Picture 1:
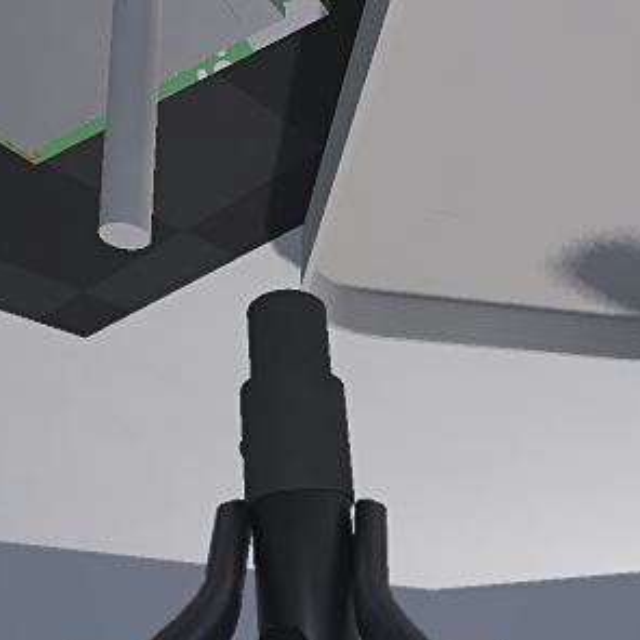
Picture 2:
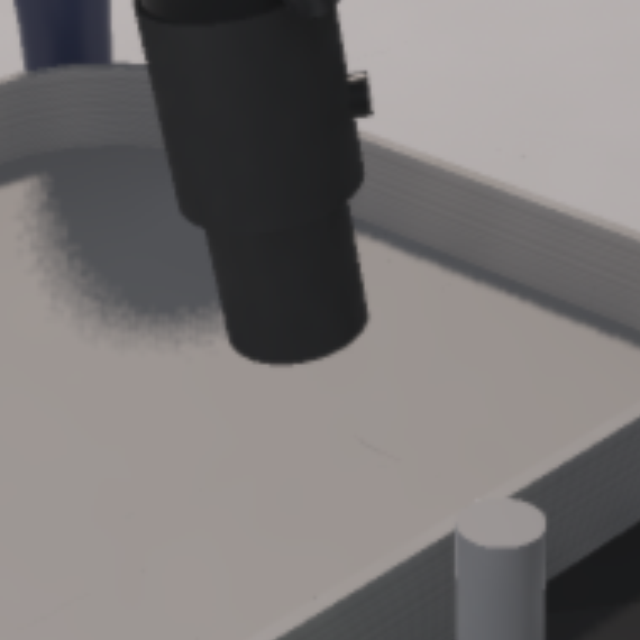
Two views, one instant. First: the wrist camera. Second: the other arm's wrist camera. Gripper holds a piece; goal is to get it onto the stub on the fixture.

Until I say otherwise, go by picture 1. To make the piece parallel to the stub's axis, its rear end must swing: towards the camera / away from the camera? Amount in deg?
Away, 7 degrees
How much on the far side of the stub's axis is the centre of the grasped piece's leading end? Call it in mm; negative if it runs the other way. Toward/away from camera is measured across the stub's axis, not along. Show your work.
Picture 1: leading end at (286, 310), stub at (124, 236)
Picture 2: leading end at (298, 327), stub at (500, 522)
Let g be the gap along the axis, d the offset away from picture 1's camera, and s the offset to the right in picture 1
s ≈ 28.2 mm
In picture 1 it looks 8.3 mm out along the axis: 0.87 g + 0.49 d - 0.05 s = 8.3
In picture 2 it looks -20.4 mm across the axis (right is positive): 0.64 d - 0.77 s = -20.4
Solving: g = 10.0 mm, d = 2.1 mm
Answer: 2.1
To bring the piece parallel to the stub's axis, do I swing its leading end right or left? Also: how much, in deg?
Right, 4 degrees
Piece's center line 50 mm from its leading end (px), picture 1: (306, 581)
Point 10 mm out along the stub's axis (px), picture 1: (121, 290)
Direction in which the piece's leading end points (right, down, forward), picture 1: [-0.09, -0.95, 0.29]
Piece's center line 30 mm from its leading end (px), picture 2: (244, 53)
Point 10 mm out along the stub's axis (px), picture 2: (502, 432)
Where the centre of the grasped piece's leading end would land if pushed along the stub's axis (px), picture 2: (302, 413)
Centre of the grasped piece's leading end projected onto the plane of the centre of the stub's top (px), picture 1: (287, 259)
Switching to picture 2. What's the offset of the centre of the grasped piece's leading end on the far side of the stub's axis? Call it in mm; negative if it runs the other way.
20.7
